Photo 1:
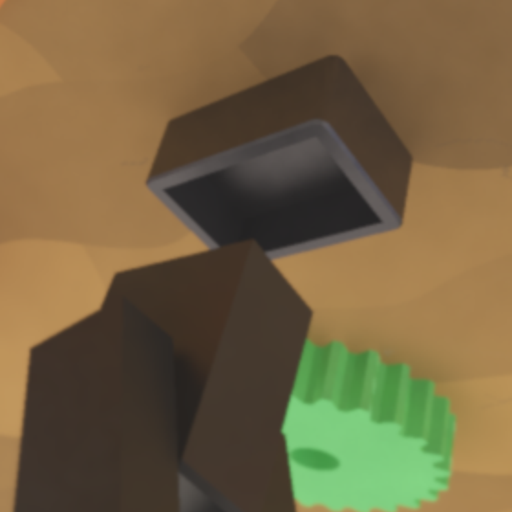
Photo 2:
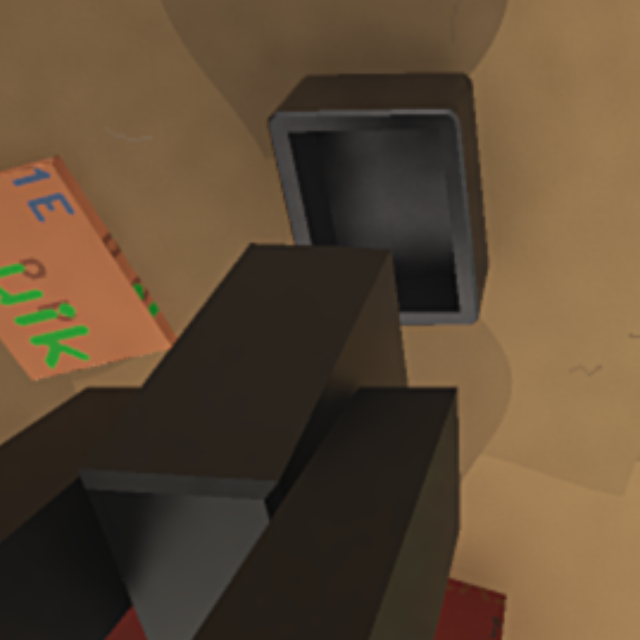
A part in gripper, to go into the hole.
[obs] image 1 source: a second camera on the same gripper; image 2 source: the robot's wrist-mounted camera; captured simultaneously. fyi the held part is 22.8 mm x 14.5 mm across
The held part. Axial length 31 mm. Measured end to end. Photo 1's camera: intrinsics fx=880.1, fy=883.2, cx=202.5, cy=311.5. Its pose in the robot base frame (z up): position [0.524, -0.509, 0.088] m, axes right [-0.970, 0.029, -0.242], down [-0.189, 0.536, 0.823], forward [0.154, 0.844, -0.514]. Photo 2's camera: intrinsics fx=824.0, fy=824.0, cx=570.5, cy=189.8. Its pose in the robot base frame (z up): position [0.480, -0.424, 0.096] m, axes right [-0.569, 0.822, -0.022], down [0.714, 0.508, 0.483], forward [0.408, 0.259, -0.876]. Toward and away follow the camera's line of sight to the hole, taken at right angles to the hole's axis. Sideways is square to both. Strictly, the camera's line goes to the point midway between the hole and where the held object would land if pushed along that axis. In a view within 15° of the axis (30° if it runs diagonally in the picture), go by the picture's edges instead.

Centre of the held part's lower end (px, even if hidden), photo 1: [213, 286]
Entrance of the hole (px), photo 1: [270, 205]
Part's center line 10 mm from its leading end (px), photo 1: [192, 348]
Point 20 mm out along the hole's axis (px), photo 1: [237, 327]
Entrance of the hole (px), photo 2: [379, 227]
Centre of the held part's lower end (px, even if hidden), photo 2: [338, 330]
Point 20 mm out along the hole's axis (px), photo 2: [333, 333]
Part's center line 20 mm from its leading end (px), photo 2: [265, 475]
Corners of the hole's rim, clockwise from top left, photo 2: [287, 131], [439, 129], [460, 312], [325, 313]
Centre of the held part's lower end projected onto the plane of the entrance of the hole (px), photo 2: [369, 258]
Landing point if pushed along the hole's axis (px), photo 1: [237, 205]
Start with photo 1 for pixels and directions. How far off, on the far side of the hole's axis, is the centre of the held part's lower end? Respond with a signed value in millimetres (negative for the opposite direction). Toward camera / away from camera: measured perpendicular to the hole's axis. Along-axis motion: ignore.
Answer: 2
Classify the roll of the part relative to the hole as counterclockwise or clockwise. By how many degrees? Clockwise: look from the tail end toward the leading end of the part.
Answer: 2° clockwise
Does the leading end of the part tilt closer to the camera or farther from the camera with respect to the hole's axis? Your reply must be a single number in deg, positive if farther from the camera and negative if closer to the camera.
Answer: 2
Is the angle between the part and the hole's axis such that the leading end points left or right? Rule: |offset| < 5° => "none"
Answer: none
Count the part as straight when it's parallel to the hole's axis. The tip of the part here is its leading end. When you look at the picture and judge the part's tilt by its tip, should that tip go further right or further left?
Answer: The tip should go further left.
